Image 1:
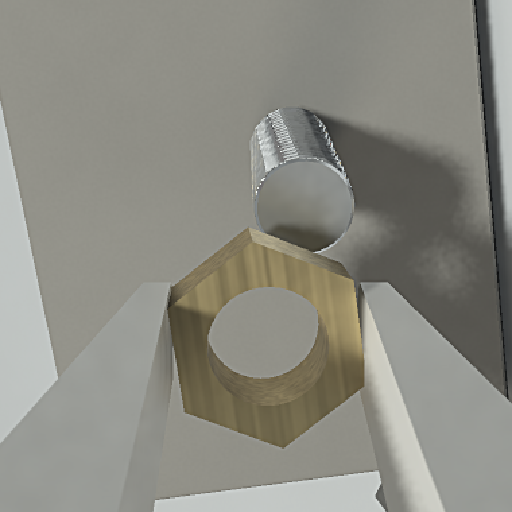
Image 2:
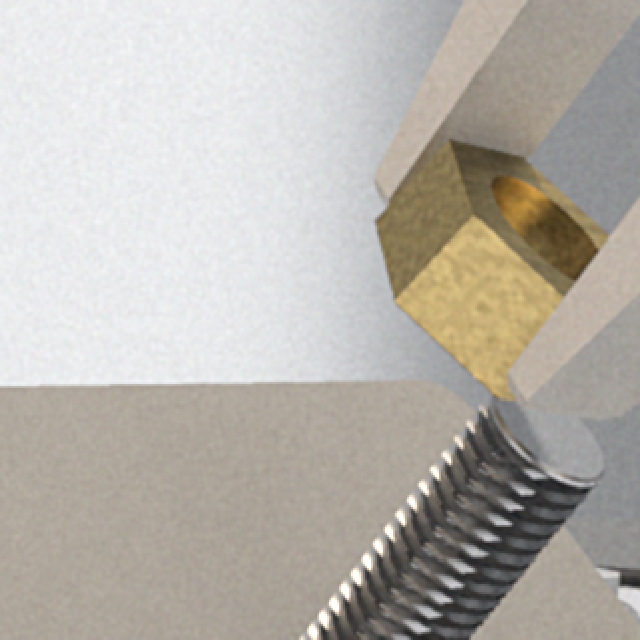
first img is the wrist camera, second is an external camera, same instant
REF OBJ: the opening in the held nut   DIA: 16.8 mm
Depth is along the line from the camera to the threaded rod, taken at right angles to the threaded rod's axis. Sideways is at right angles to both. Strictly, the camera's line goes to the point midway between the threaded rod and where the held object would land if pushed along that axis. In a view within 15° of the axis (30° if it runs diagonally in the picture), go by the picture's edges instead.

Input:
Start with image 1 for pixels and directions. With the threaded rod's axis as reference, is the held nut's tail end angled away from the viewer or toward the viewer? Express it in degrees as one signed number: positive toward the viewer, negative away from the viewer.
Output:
6
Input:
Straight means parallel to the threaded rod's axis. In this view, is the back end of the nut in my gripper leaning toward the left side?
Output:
No
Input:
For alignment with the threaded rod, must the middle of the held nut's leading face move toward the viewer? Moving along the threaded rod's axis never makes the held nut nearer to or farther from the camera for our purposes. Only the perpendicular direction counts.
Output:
Yes
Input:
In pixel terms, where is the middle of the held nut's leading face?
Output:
x=262, y=323
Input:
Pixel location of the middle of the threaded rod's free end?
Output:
x=304, y=207
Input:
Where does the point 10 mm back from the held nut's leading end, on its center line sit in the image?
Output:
x=266, y=340
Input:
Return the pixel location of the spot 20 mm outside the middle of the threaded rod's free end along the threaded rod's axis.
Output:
x=312, y=243
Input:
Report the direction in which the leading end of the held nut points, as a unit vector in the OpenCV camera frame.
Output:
[-0.05, -0.18, 0.98]
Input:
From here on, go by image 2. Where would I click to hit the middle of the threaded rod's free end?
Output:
x=549, y=429
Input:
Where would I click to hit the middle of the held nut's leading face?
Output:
x=471, y=314
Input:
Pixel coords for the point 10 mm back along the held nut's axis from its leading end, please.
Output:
x=529, y=253
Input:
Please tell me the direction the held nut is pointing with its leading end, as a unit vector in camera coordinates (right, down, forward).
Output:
[-0.58, 0.74, 0.35]
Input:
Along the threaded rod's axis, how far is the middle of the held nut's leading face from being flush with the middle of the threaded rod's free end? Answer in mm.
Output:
9.4 mm
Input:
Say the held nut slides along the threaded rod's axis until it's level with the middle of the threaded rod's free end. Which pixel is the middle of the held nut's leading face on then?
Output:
x=426, y=374
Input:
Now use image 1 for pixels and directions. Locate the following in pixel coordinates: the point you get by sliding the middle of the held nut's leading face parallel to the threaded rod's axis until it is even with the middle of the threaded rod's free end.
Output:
x=261, y=303
